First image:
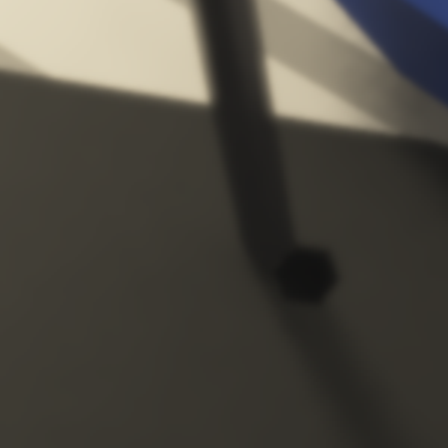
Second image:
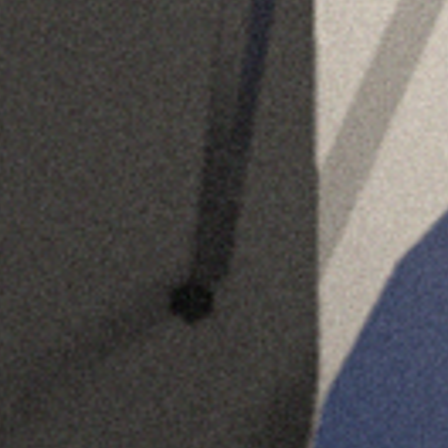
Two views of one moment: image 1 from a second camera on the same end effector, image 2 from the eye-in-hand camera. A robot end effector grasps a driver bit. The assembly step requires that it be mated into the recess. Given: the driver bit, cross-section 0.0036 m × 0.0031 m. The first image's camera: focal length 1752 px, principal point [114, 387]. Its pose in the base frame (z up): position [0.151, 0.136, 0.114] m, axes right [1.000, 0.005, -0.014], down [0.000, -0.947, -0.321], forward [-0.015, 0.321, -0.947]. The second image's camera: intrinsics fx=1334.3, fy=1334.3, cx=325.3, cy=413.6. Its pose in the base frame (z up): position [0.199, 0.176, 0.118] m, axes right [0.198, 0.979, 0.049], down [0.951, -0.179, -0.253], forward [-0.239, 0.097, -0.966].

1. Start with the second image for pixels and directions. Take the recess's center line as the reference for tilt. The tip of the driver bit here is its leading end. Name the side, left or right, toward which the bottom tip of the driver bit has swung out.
left
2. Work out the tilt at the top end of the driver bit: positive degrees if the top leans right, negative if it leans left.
+8°
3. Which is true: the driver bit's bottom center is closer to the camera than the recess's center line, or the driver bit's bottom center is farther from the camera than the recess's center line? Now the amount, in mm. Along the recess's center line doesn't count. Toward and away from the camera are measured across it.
2.5 mm farther
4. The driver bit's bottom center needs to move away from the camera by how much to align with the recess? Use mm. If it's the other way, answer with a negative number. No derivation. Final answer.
-2.5
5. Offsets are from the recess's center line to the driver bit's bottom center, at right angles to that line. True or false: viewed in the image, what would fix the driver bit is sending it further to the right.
False
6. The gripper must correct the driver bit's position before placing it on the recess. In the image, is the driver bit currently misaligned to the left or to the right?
To the right
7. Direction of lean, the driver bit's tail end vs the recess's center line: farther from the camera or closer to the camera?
farther
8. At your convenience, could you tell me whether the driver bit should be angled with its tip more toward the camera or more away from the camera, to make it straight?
Away
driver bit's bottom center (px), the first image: [268, 242]
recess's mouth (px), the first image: [307, 273]
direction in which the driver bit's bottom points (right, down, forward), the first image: [0.18, 0.45, 0.88]
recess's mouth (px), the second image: [191, 301]
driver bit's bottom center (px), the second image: [209, 268]
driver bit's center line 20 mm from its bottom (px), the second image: [231, 117]
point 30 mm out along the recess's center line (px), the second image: [168, 137]
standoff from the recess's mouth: 0.4 mm
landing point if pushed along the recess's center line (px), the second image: [209, 270]
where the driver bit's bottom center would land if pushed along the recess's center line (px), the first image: [267, 245]
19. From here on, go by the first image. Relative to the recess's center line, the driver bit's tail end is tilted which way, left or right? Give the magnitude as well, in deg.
11 degrees left
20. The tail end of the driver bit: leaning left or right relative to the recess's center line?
left
